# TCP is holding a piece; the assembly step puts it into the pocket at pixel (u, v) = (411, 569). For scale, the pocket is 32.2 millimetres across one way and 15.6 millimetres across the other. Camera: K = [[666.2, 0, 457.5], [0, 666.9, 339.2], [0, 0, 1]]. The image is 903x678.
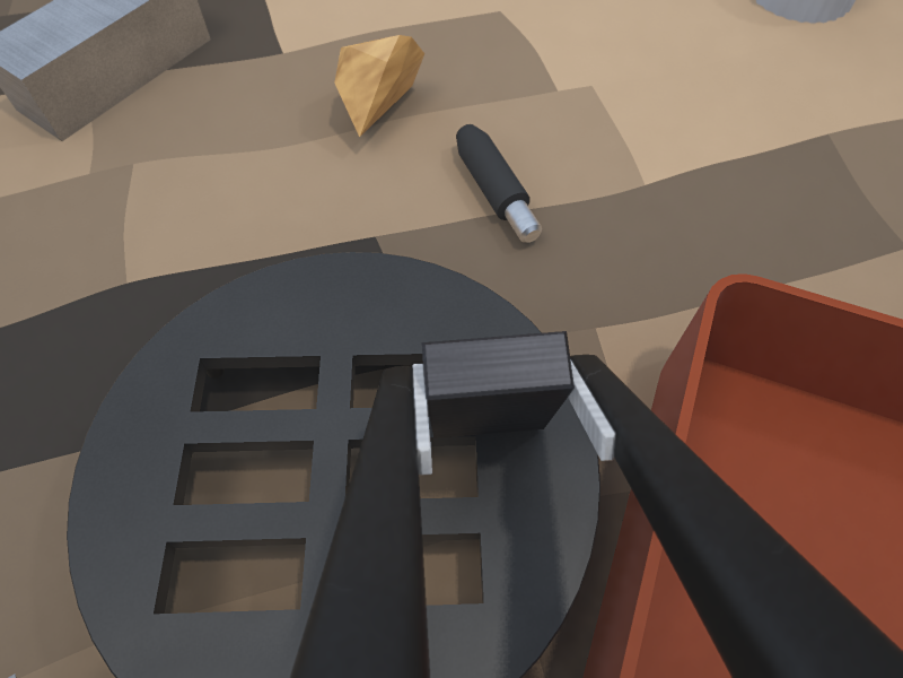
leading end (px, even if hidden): (486, 412)
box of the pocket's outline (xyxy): [339, 533, 483, 608]
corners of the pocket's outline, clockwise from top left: (342, 536), (480, 533), (483, 603), (339, 608)
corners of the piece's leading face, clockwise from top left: (433, 397), (535, 389), (540, 427), (436, 435)
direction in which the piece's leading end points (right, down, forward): [0.00, 0.30, 0.96]
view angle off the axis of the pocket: 11°
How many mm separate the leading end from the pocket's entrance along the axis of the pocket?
Hard to tell when looking along the axis: roughly 0 to 5 mm. A look from the side would settle it.
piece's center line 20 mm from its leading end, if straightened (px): (491, 377)
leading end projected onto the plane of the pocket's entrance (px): (486, 414)
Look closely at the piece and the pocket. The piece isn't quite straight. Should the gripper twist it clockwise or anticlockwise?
clockwise
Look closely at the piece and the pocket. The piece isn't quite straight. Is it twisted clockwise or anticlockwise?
anticlockwise
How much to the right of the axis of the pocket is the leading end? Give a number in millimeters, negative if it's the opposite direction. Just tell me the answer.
+17.2
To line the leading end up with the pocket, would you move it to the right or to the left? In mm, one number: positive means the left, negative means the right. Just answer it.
+17.2
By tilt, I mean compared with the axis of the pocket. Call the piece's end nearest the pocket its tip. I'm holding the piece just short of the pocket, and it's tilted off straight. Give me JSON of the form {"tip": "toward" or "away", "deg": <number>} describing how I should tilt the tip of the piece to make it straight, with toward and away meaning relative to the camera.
{"tip": "toward", "deg": 13}
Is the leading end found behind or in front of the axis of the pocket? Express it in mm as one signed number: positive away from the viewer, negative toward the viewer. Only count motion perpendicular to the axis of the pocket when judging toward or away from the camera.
+38.7
